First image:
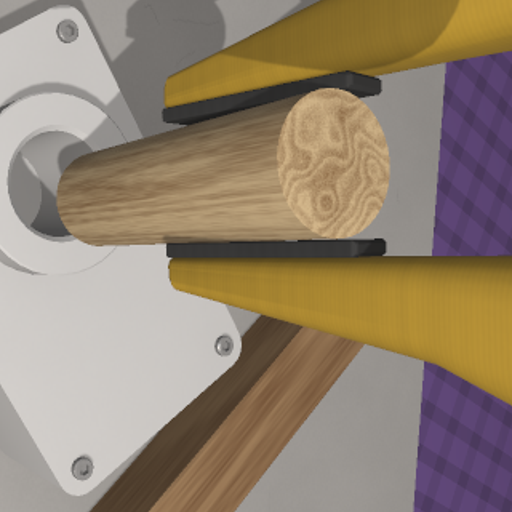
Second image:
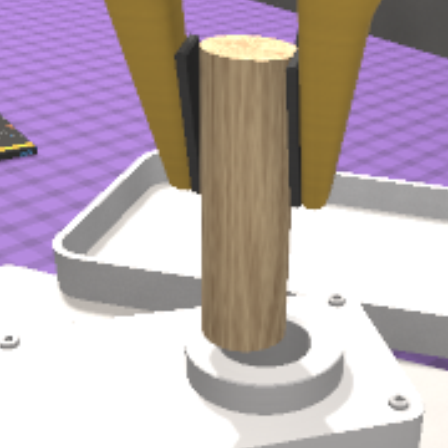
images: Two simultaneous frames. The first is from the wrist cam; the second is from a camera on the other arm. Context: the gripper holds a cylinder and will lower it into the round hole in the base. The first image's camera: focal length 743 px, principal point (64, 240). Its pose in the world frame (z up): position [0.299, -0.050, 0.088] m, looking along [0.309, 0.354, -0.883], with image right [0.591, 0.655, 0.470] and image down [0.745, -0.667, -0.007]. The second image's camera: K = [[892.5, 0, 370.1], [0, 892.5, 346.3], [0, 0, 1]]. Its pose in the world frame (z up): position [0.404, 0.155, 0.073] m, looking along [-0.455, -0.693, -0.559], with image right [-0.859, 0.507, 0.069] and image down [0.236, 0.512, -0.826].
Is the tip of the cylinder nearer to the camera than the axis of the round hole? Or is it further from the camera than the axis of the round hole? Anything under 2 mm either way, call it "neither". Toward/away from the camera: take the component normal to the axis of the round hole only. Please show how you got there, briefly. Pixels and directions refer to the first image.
The first image: tip at (98, 199), round hole at (61, 183)
The second image: tip at (243, 329), round hole at (265, 337)
Let g be the gap along the axis, d the offset away from the first image's camera, and s the offset downward in the first image
s ≈ 3.9 mm
In the first image it looks 6.5 mm out along the axis: 0.47 g + 0.88 d - 0.03 s = 6.5
In the second image it looks 1.7 mm out along the axis: 0.83 g - 0.55 d + 0.08 s = 1.7
Solving: g = 4.9 mm, d = 4.9 mm
=> Further
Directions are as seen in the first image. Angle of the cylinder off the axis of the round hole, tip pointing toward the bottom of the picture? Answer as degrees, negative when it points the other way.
1
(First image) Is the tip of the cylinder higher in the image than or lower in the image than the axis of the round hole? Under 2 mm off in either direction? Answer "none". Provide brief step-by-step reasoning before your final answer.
Tip at (98, 199), round hole at (61, 183)
Gap along the axis ≈ 4.8 mm
Pushed straight in, it lands at (86, 200)
Its miss has a component of 20.4 px toward the bottom of the picture
Scale that way ≈ 5.25 px/mm
Offset = 20.4 / 5.25 = 3.9 mm
=> Lower
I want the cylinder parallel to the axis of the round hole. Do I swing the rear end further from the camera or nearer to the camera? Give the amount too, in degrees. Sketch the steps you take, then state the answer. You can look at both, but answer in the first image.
Tip at (98, 199)
50 mm back along its center line: (285, 171)
If it were straight, that would be at (299, 177)
The difference has a component of 12.7 px nearer to the camera
At about 5.81 px/mm, that's 12.7 / 5.81 = 2.2 mm
Its rear end leans asin(2.2 / 50) = 3° that way, so its tip points further from the camera
=> 3° further
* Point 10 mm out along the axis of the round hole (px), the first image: (87, 179)
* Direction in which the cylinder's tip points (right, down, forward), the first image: [-0.43, 0.02, 0.90]
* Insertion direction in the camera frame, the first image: [-0.47, 0.01, 0.88]
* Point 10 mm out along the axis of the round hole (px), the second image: (265, 298)
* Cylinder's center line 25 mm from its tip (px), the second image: (246, 220)
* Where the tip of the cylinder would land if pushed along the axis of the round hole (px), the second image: (244, 348)
